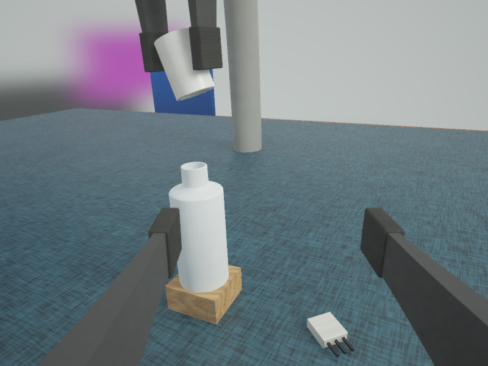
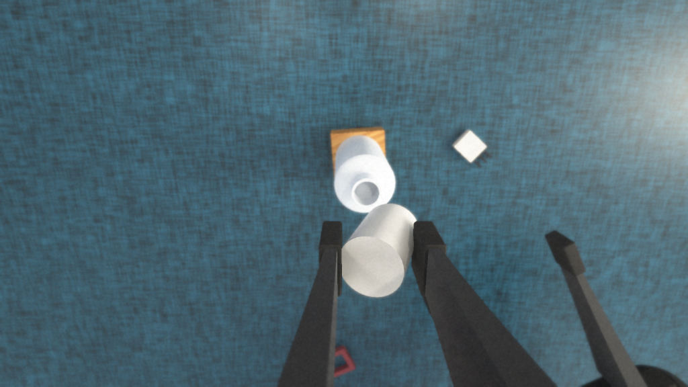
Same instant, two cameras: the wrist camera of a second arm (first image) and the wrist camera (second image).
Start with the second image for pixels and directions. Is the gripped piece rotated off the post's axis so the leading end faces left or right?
right
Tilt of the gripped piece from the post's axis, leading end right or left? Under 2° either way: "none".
right
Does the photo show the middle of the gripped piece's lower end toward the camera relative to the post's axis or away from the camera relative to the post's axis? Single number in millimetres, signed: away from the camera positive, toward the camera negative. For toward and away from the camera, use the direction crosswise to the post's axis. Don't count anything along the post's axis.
3
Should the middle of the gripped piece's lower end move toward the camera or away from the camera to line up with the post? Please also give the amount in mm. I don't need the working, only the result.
toward, 3 mm
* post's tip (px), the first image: (193, 165)
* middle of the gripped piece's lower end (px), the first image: (196, 93)
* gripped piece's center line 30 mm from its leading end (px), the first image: (174, 39)
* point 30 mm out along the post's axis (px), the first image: (189, 115)
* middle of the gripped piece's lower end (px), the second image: (391, 229)
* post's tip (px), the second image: (366, 193)
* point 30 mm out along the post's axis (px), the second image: (371, 215)
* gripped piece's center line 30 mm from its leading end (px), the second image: (371, 265)
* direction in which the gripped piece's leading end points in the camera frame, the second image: [0.33, -0.32, 0.89]
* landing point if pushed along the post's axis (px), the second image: (380, 195)
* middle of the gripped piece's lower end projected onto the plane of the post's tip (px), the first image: (202, 167)
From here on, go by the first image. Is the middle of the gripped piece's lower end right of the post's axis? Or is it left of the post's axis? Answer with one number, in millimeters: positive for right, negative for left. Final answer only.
5
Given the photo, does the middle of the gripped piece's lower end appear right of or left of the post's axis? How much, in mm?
right, 5 mm
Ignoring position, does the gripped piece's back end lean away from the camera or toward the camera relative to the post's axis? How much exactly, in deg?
away, 12°
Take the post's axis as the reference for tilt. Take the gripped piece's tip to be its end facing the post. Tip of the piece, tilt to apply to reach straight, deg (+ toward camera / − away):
-12°
